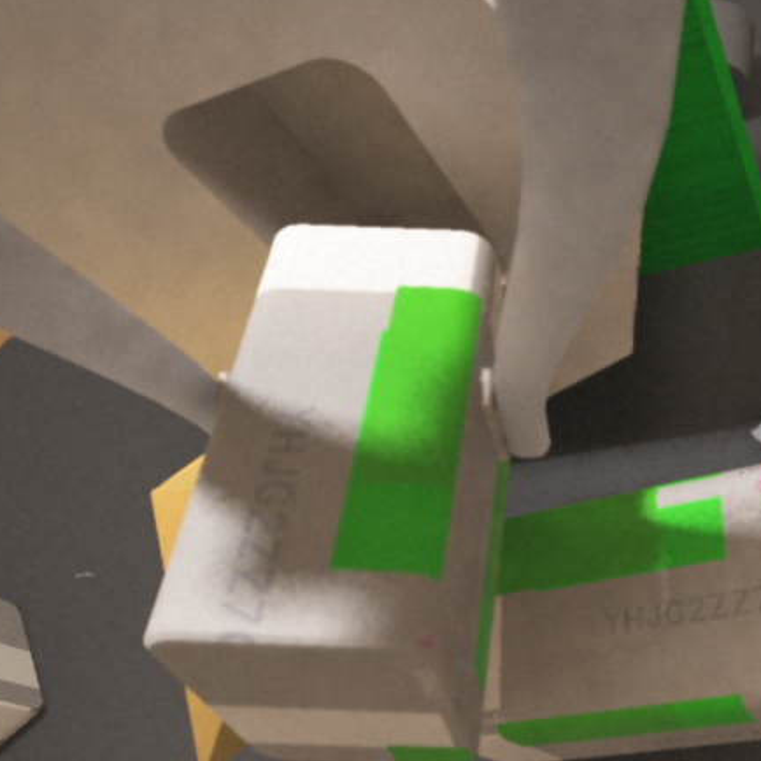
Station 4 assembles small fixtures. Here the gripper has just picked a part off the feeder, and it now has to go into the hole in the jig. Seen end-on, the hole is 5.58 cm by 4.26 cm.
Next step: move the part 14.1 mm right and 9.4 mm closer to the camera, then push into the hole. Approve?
No. That move goes the wrong way. Tilt the part's back end 2° right and 8° farther from the camera, pivoting on its leading end. Roll it 22° counterclockwise, as seen from its back end. Shift the part 14.1 mm left and 9.4 mm closer to the camera. Then guide it straight in.

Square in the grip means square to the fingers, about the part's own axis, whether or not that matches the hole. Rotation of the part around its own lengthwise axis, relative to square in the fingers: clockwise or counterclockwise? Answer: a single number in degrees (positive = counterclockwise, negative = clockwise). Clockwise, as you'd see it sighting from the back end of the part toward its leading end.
-1

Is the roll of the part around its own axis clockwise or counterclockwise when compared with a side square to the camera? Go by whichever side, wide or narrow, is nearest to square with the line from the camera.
counterclockwise

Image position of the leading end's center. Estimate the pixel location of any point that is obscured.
(409, 337)

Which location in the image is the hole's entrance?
(350, 212)

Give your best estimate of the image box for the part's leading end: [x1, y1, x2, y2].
[272, 225, 514, 423]

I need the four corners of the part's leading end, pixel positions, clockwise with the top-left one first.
(272, 225), (491, 233), (514, 423), (345, 417)

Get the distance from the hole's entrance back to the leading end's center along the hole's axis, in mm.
17.2 mm

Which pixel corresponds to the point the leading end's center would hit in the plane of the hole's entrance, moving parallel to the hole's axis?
(420, 265)
